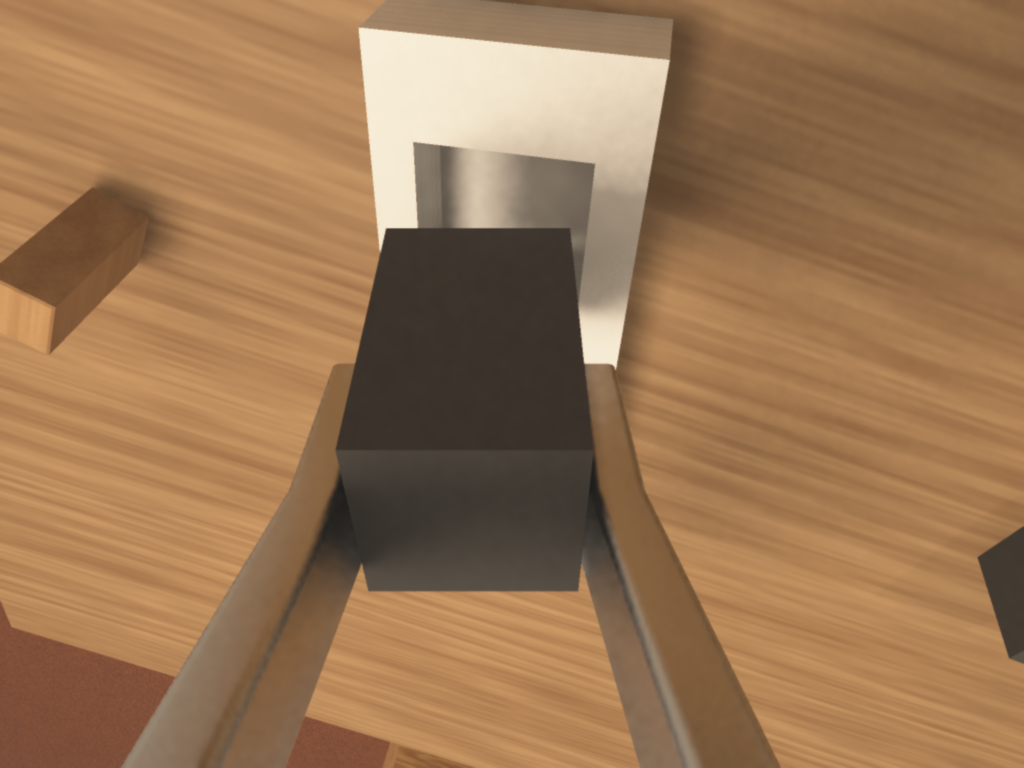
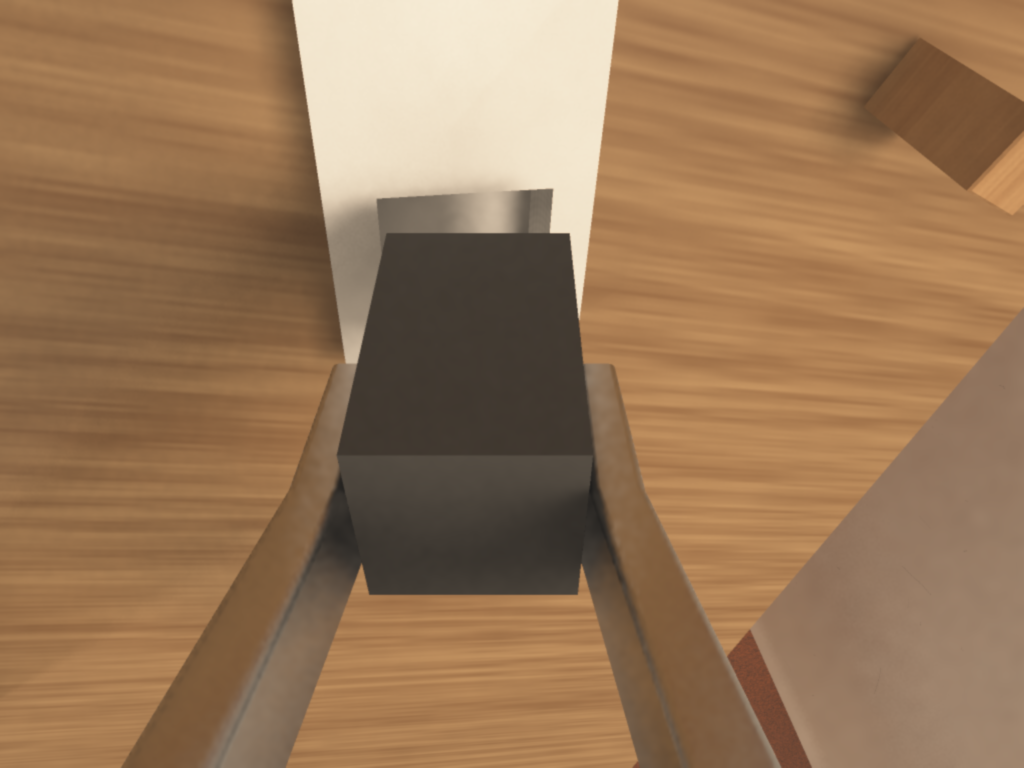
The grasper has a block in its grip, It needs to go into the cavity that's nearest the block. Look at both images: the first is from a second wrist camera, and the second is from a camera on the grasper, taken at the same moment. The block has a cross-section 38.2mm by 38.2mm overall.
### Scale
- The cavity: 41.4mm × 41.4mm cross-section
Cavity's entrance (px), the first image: (500, 233)
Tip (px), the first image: (480, 302)
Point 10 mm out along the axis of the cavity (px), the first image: (492, 255)
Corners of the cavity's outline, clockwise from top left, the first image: (412, 141), (595, 163), (577, 313), (421, 291)
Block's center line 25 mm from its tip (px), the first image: (476, 377)
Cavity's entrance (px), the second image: (466, 267)
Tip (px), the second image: (480, 306)
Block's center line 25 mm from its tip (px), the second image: (477, 381)
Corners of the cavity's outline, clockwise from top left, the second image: (376, 198), (553, 188), (542, 325), (389, 339)
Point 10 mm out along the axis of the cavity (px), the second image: (472, 291)
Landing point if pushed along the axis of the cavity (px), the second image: (467, 252)
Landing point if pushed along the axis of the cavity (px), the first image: (499, 249)
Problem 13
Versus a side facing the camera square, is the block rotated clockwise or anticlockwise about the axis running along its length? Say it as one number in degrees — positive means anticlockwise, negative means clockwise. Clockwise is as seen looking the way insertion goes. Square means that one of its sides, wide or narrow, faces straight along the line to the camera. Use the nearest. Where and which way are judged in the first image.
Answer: +4
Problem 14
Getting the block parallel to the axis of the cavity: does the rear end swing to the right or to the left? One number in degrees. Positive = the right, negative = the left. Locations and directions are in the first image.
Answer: -10
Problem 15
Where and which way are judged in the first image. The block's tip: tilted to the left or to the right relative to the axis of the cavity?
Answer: Left
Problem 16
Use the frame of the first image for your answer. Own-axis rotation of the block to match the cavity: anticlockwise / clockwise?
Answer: Clockwise
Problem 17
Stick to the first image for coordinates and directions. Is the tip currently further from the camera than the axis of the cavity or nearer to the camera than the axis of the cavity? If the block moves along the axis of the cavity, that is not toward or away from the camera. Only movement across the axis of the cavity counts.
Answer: Further
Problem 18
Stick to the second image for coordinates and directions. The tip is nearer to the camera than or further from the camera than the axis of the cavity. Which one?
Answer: Nearer
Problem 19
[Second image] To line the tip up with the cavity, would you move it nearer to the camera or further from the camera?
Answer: Further
